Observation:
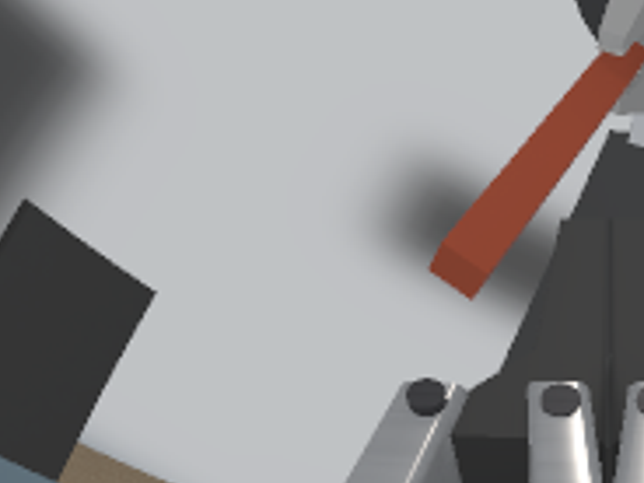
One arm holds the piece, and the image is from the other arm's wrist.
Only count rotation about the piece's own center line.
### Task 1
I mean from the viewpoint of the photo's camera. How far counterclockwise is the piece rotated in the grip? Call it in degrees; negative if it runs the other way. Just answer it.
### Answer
-22
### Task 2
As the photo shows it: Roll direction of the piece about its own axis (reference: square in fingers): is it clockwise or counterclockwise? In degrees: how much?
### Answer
clockwise, 22 deg
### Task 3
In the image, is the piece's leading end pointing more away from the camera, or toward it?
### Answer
toward
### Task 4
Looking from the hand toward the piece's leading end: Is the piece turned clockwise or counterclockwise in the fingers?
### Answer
counterclockwise
